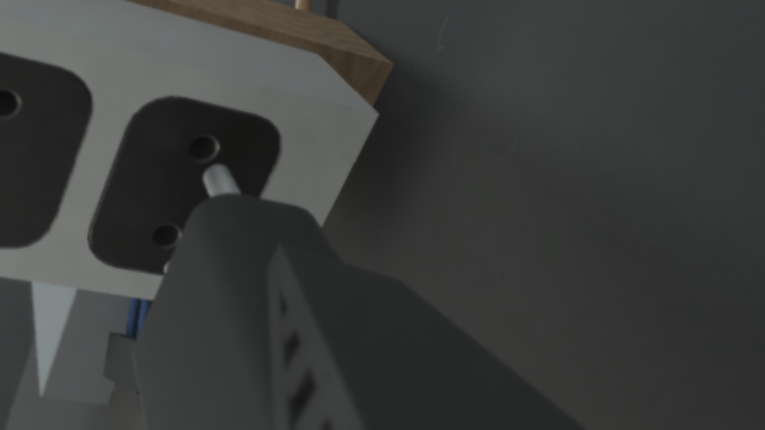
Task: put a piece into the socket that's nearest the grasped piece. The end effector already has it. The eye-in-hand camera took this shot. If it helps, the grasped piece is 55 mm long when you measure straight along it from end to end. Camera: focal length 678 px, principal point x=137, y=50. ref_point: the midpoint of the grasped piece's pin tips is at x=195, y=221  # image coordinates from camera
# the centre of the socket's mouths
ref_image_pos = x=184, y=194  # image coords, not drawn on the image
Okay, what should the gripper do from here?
It's lined up and straight, so guide it straight in.
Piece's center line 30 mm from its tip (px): x=250, y=367
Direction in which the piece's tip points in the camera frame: [-0.16, -0.39, 0.91]
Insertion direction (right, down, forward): [-0.16, -0.39, 0.91]
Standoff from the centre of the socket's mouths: 8.0 mm
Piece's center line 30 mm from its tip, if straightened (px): x=250, y=366
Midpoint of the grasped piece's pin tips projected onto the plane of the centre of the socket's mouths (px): x=184, y=194
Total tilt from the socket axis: 0.2°
